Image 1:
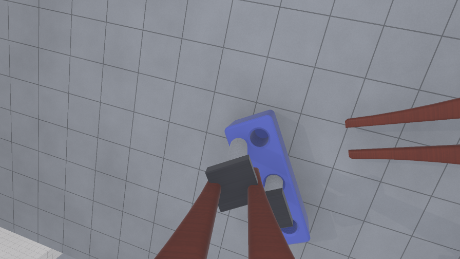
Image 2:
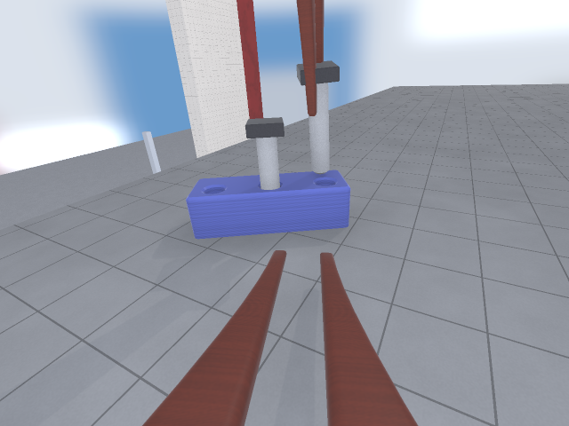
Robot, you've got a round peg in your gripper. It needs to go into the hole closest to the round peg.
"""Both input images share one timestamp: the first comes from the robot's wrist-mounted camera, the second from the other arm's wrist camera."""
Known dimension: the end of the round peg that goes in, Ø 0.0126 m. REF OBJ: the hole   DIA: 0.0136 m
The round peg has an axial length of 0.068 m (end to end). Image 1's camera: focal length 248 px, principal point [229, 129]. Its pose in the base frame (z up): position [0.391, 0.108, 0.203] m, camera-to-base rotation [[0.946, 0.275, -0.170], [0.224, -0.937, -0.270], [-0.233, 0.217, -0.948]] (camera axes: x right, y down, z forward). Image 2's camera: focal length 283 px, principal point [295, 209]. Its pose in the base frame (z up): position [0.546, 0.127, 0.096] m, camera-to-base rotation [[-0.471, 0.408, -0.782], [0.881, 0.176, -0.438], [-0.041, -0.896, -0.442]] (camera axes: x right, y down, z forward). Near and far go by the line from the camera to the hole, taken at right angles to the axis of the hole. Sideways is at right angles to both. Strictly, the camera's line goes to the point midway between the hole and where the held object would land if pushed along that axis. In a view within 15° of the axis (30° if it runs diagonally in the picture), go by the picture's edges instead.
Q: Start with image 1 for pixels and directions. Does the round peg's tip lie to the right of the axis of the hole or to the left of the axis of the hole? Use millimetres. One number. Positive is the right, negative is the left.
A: -9.9
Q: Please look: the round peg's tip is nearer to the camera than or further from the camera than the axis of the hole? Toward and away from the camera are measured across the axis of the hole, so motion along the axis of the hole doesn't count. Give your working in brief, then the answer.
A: Image 1: tip at [238, 145], hole at [259, 138]
Image 2: tip at [320, 171], hole at [325, 181]
Let g be the gap along the axis, d the offset away from image 1's camera, and s the offset to the right in image 1
s ≈ -9.9 mm
In image 1 it looks 11.2 mm out along the axis: 0.28 g + 0.96 d + 0.09 s = 11.2
In image 2 it looks 7.3 mm out along the axis: 0.93 g + 0.22 d - 0.28 s = 7.3
Solving: g = 2.0 mm, d = 12.0 mm
So: Further
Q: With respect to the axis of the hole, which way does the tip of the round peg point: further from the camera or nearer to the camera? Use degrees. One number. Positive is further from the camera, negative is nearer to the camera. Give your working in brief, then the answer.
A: Tip at [238, 145]
50 mm back along its center line: [235, 171]
If it were straight, that would be at [220, 171]
The difference has a component of 6.9 px nearer to the camera
At about 1.67 px/mm, that's 6.9 / 1.67 = 4.1 mm
Its rear end leans asin(4.1 / 50) = 5° that way, so its tip points further from the camera
So: 5
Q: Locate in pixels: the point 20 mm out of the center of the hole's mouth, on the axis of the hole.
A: [255, 146]
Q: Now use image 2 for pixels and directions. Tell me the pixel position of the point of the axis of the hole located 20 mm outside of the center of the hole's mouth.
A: [325, 151]
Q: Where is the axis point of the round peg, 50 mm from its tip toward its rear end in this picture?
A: [318, 98]
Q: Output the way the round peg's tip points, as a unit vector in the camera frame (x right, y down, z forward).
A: [0.08, 0.81, 0.58]
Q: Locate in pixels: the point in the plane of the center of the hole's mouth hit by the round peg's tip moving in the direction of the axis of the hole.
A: [320, 173]
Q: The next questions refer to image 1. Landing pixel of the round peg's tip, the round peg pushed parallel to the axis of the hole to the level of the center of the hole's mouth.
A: [239, 144]
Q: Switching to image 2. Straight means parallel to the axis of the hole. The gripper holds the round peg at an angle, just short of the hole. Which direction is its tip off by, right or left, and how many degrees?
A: Right, 2 degrees
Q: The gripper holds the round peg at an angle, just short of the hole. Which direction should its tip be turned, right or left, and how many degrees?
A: Left, 2 degrees
